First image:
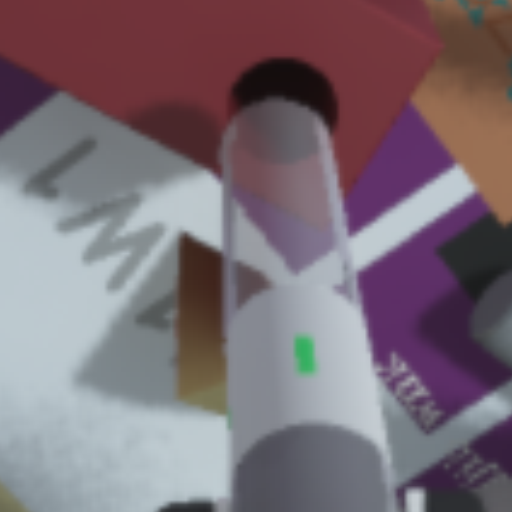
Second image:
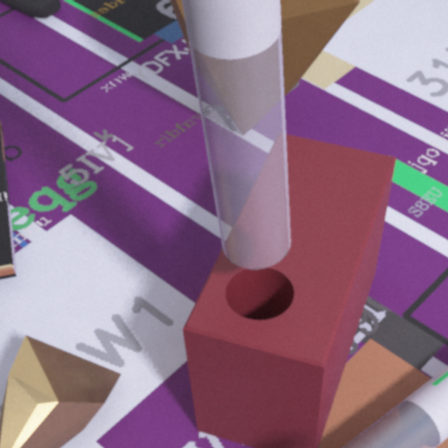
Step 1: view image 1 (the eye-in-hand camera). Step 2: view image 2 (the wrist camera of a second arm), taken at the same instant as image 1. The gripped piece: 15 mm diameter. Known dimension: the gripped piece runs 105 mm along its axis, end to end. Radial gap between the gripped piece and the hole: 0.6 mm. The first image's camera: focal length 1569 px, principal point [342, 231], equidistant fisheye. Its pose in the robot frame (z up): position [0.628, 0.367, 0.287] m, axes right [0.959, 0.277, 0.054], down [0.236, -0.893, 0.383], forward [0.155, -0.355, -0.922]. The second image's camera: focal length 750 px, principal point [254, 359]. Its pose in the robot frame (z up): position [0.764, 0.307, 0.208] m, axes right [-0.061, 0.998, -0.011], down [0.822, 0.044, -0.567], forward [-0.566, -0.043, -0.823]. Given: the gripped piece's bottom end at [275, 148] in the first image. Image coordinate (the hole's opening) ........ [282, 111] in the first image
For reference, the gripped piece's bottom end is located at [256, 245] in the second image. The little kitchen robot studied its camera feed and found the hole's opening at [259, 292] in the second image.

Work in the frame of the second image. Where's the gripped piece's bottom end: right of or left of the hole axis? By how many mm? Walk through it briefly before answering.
Tip at [256, 245], hole at [259, 292]
Gap along the axis ≈ 15.0 mm
Pushed straight in, it lands at [257, 289]
Its miss has a component of 2.4 px left
Scale that way ≈ 4.24 px/mm
Offset = 2.4 / 4.24 = 0.6 mm
So: Left, 0.6 mm
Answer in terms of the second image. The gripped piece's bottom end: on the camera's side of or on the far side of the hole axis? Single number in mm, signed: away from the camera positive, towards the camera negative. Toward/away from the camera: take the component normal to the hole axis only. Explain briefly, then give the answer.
The second image: tip at [256, 245], hole at [259, 292]
The first image: tip at [275, 148], hole at [282, 111]
Let g be the gap along the axis, d the offset away from the second image's camera, and s the offset to the right in the second image
s ≈ -0.6 mm
In the second image it looks 10.4 mm out along the axis: 0.64 g + 0.77 d = 10.4
In the first image it looks -1.2 mm across the axis (right is positive): -0.97 d + 0.26 s = -1.2
Solving: g = 15.0 mm, d = 1.1 mm
So: +1.1
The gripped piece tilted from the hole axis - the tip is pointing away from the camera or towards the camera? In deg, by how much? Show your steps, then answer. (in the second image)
If it were straight, the gripped piece would be seen about 43° from end-on
It's seen about 41° from end-on
Its rear end leans 43 - 41 = 2° towards the camera, so its tip points away from the camera
So: Away, 2 degrees
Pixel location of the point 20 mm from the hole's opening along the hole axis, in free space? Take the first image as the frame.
[285, 158]
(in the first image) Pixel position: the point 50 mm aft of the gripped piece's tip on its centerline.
[295, 333]
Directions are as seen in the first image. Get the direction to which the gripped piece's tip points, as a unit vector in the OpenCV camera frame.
[-0.08, -0.45, 0.89]
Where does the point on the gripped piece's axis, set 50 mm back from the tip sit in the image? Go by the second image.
[235, 43]
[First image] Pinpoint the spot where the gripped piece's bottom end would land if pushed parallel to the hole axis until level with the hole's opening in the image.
[274, 113]
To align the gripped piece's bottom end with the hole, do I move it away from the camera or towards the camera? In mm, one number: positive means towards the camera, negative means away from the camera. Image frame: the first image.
+0.3
